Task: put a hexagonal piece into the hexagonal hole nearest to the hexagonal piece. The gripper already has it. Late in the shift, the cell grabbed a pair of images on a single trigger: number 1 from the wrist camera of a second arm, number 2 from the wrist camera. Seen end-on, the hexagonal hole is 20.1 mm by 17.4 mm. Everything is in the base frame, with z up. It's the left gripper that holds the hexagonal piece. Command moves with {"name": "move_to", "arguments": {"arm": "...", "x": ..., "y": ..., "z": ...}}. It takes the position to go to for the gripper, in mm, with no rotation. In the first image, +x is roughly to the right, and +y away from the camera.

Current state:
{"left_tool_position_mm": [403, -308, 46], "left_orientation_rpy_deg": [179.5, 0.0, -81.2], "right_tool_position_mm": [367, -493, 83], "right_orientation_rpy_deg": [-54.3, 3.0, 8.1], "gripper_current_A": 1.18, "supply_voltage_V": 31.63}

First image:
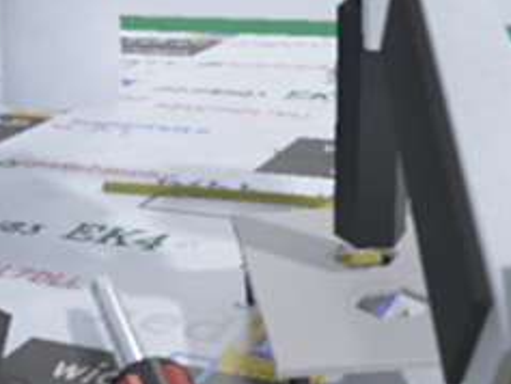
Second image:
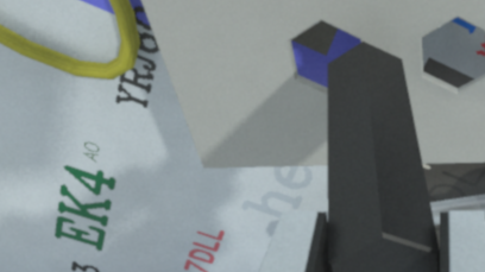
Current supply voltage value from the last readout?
31.63 V
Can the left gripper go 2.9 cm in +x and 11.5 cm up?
{"name": "move_to", "arguments": {"arm": "left", "x": 432, "y": -308, "z": 161}}
